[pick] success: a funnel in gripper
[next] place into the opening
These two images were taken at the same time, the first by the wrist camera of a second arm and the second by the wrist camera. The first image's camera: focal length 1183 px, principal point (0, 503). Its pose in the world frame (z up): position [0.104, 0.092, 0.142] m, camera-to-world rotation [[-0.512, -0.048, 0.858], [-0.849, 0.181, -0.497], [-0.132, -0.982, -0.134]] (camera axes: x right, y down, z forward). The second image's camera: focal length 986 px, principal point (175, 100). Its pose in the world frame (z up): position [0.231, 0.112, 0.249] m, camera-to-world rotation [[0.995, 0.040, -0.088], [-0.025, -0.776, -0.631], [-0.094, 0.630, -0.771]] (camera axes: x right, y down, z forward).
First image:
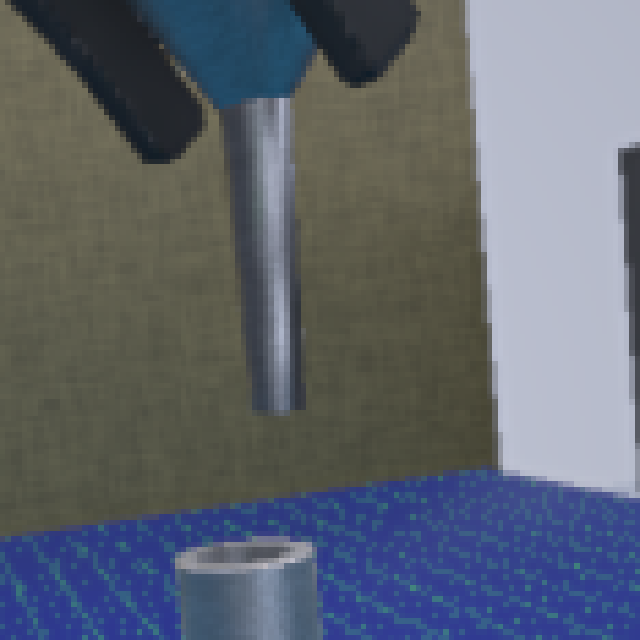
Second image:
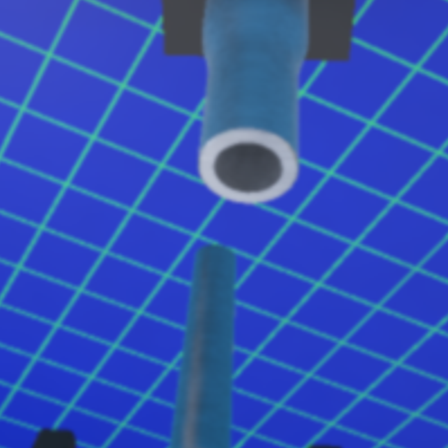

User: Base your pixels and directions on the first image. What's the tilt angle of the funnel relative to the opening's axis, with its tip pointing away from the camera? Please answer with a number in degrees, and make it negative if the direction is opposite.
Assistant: -1

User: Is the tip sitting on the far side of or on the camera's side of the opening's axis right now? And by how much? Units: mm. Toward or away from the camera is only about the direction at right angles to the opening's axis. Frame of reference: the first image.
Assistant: 0.7 mm to the camera's side

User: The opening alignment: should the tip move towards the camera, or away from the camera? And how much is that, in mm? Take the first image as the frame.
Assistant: 0.7 mm away

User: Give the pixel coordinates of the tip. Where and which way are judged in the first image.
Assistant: (278, 411)

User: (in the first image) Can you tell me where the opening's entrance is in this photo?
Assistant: (243, 553)

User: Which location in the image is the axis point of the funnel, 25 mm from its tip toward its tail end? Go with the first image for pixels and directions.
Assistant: (263, 225)

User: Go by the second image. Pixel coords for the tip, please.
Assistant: (215, 257)

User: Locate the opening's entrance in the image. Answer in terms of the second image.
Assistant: (248, 168)

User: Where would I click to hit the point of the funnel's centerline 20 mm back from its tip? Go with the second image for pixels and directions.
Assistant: (208, 350)

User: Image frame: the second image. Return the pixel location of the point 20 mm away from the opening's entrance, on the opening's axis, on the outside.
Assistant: (243, 244)

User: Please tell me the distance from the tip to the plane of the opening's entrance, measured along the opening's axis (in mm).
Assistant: 19.5

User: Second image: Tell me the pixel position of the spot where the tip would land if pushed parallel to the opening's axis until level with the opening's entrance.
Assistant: (221, 183)

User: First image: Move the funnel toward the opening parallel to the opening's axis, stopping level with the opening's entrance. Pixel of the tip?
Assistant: (292, 549)

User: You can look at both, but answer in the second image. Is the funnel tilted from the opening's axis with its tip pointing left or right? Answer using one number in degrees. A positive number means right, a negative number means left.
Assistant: 0
